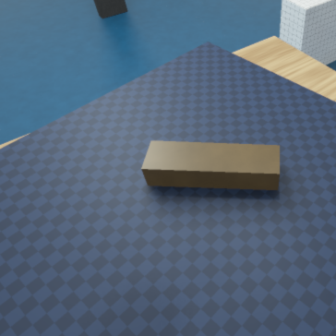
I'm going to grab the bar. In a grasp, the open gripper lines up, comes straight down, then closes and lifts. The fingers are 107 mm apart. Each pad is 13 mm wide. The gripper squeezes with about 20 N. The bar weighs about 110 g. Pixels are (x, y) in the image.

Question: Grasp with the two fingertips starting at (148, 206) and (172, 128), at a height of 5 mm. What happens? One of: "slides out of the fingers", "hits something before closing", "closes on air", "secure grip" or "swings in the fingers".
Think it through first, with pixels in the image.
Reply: Way in: clear.
The fingers overlap it by 20 mm from their tips.
Width at the pads: 37 mm
Once gripped, the pads press on it head-on.
Weight: about 110 g
Center of mass: (214, 165), 55 mm horizontally from the middle of where it's gripped
The pads can hold that.
Answer: secure grip
